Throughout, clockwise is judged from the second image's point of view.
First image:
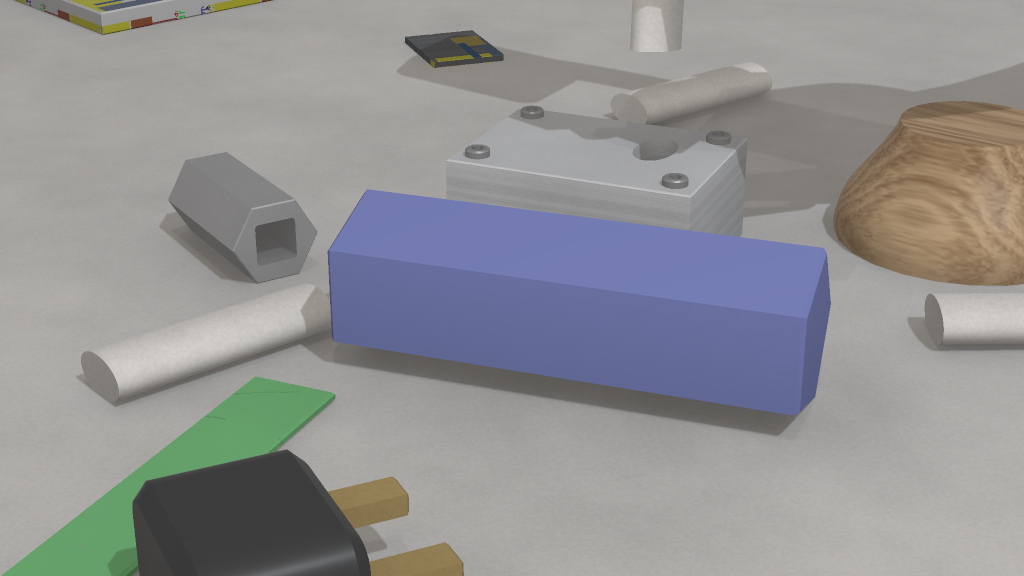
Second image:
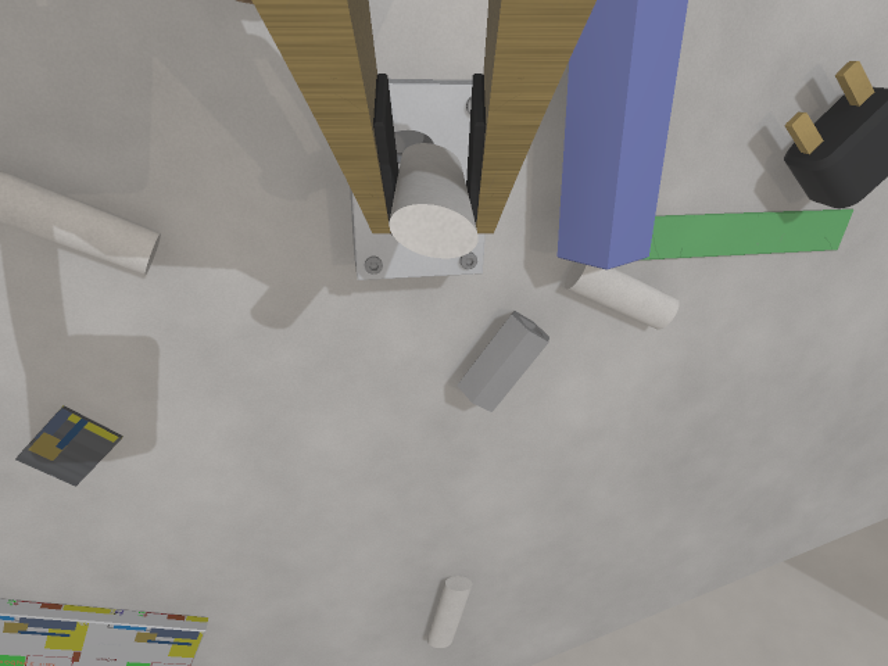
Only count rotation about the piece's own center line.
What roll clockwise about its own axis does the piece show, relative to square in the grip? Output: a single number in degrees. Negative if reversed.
+15
